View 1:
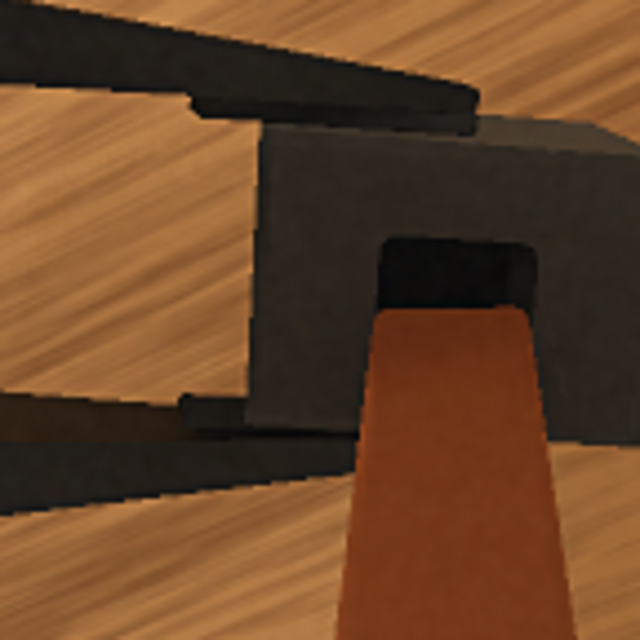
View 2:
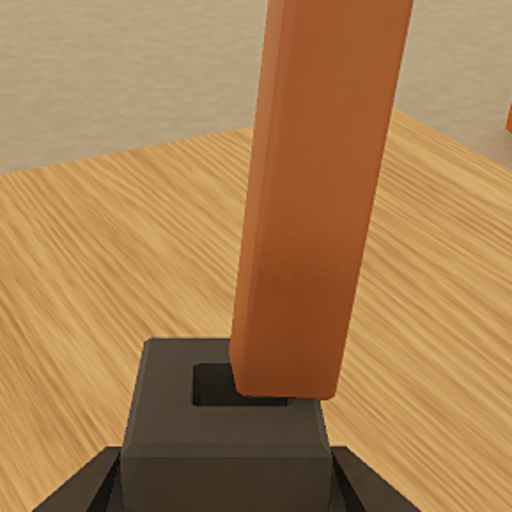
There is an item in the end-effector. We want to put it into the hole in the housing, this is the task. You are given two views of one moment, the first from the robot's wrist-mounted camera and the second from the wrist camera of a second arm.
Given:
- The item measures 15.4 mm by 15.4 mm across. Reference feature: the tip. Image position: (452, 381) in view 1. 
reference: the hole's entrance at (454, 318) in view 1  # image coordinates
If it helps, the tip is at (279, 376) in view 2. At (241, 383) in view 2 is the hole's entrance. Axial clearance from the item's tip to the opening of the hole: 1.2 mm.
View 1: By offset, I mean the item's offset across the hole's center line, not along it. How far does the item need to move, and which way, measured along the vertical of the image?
6.1 mm toward the top
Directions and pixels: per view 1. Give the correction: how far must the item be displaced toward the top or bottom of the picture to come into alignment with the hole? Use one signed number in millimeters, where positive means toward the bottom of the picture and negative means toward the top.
-6.1 mm
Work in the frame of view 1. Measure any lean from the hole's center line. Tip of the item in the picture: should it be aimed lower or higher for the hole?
lower
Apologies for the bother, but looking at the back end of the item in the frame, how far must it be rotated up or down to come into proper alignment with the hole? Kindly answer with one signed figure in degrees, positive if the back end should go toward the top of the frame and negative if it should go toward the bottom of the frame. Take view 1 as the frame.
+5°
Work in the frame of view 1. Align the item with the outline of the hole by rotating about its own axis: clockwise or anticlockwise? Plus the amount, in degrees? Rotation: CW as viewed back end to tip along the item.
5° clockwise
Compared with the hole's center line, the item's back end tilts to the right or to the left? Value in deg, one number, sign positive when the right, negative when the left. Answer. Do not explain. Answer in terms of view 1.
-4
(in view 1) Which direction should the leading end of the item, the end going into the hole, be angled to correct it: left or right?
left
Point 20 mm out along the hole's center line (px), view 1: (470, 351)
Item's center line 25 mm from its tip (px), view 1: (453, 456)
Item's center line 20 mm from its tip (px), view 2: (298, 256)
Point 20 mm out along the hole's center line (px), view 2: (242, 261)
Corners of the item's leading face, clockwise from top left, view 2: (232, 354), (314, 358), (330, 400), (241, 397)
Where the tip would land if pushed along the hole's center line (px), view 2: (279, 383)
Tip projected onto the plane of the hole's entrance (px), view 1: (451, 379)
